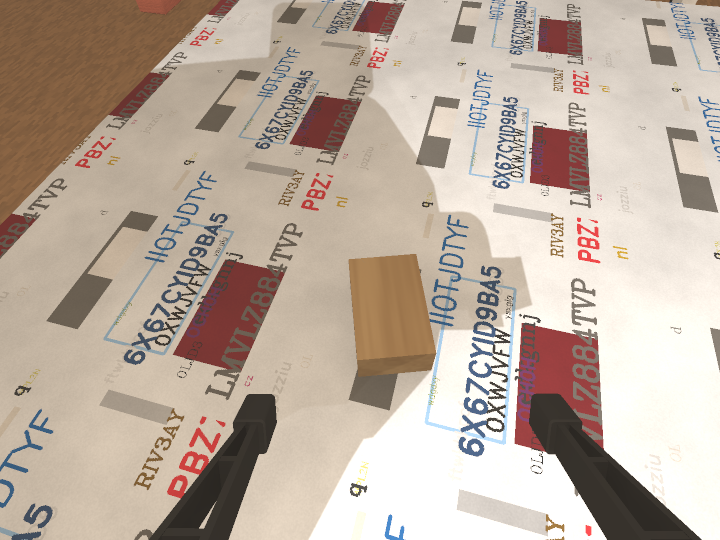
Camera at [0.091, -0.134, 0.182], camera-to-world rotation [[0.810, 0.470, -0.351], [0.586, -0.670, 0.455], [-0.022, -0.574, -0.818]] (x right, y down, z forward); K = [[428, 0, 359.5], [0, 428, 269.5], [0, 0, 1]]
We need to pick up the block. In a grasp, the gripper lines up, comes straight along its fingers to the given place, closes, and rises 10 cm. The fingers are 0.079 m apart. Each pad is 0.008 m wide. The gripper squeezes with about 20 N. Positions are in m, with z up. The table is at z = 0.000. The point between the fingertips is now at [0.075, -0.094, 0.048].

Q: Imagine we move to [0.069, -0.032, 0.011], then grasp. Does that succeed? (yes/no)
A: no
